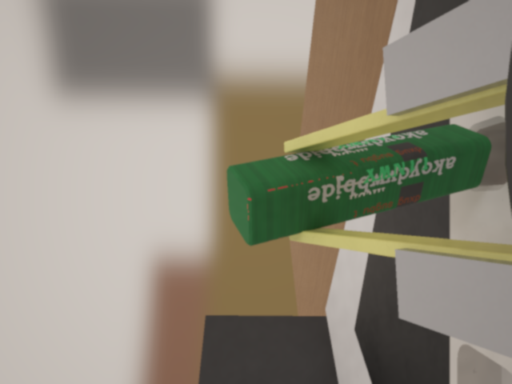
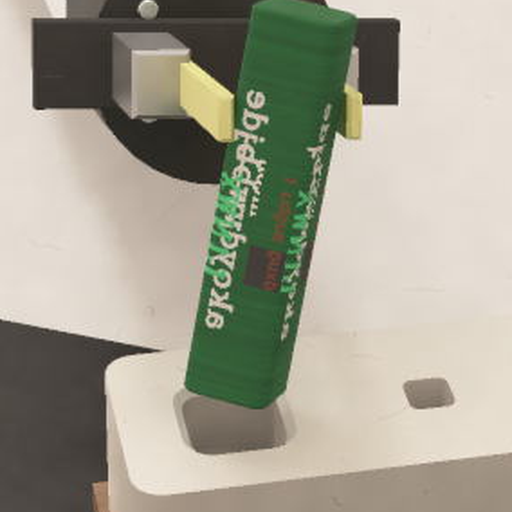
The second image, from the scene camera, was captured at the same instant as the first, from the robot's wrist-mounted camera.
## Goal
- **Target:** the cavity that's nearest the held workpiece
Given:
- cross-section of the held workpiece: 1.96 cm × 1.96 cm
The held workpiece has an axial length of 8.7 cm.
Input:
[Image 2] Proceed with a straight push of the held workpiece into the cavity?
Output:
No. Tilt the held workpiece's tail end 9 deg left and 19 deg to the near side, pivoting on its tip. Roll it 31 deg counterclockwise, as seen from its tail end. Then guide it straight in.
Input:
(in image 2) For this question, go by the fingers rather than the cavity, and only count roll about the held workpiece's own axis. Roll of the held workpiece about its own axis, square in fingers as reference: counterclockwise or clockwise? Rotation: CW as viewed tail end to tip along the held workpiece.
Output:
Clockwise
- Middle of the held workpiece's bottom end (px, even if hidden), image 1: (464, 155)
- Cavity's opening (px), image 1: (485, 155)
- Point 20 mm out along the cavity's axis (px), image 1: (430, 154)
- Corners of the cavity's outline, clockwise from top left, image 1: (467, 131), (505, 119), (505, 183), (467, 186)
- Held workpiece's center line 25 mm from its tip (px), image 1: (408, 167)
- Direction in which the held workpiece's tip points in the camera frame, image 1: [0.93, -0.20, 0.31]
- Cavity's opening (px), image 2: (234, 415)
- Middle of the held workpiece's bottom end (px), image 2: (234, 389)
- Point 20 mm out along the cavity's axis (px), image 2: (235, 344)
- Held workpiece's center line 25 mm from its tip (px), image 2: (254, 283)
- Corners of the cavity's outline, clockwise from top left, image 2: (178, 391), (272, 380), (291, 440), (194, 451)
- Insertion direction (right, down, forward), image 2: [-0.08, 0.81, 0.59]
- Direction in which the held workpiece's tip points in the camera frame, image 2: [-0.21, 0.94, 0.27]
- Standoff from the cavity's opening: 7.5 mm
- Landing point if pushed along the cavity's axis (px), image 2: (234, 416)
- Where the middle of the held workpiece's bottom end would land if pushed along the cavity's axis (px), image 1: (484, 155)
